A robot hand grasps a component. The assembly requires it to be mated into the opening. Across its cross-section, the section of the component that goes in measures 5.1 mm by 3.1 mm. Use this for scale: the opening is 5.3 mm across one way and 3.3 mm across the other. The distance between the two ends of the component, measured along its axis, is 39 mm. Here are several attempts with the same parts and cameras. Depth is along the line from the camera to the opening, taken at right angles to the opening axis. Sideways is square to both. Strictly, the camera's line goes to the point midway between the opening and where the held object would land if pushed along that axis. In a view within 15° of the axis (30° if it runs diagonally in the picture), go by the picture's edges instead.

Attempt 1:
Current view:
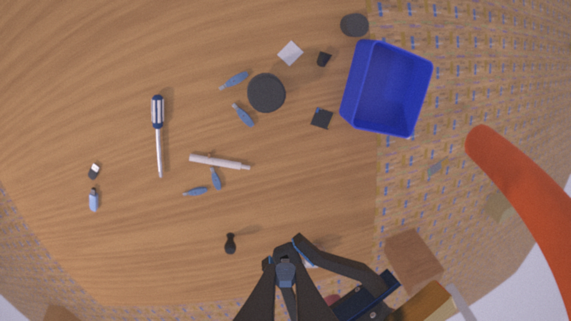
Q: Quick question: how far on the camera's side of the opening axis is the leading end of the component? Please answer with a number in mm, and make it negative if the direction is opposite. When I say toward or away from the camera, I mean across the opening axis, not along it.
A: -0.9
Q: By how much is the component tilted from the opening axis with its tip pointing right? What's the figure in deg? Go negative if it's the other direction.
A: 0

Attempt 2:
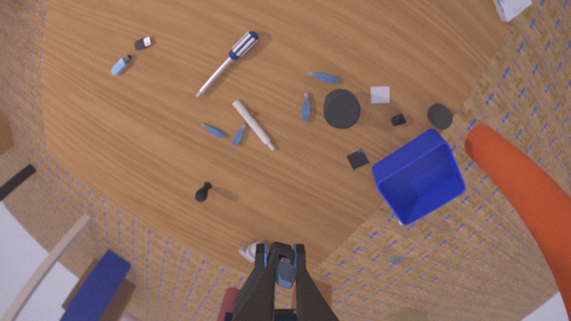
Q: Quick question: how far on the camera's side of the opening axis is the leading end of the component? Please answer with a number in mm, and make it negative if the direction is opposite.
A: 1.7
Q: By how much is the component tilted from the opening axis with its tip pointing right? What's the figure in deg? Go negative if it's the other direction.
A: 6

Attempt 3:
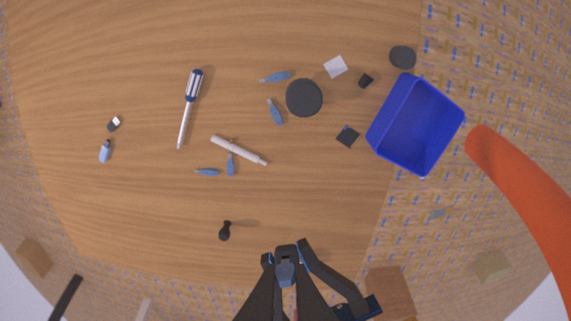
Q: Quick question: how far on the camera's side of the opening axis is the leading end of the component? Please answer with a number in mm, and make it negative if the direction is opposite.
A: 0.0
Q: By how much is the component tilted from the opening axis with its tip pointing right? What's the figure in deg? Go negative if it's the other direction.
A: 0

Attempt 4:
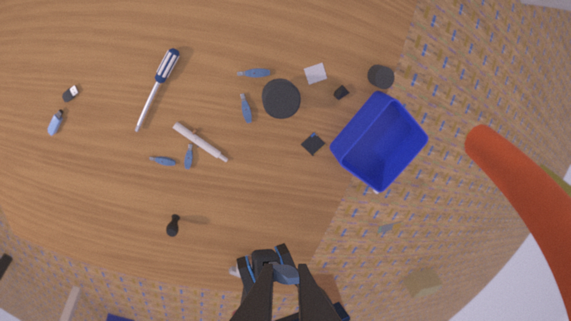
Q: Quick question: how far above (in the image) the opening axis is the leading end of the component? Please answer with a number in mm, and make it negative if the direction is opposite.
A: -0.5
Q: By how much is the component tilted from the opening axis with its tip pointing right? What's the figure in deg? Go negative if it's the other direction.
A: -2

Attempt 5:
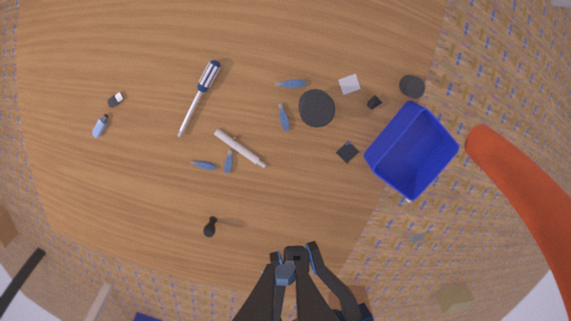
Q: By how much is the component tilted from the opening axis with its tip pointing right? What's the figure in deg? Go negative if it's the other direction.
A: 10

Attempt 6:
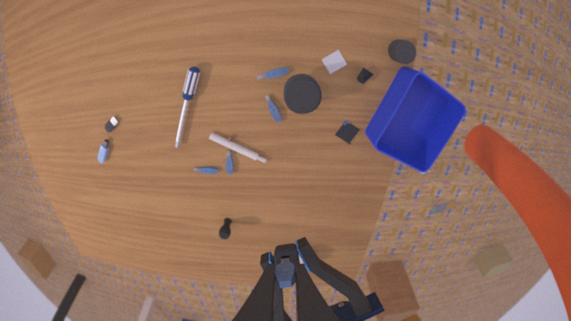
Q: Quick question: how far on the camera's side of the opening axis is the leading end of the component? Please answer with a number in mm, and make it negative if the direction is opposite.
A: 0.0
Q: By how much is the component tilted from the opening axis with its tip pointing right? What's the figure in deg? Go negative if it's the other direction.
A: 0

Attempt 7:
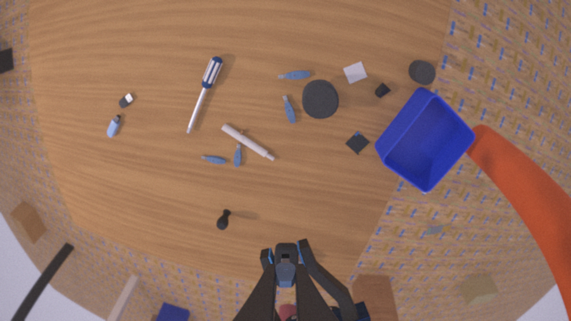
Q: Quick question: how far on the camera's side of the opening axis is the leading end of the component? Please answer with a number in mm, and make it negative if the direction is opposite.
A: 0.0
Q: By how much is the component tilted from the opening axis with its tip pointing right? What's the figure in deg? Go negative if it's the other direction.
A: 0

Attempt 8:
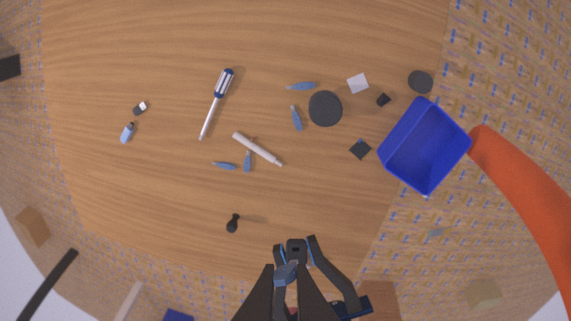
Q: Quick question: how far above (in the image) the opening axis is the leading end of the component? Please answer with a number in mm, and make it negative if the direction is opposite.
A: -1.3
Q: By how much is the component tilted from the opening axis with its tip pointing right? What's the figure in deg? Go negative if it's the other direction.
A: 11
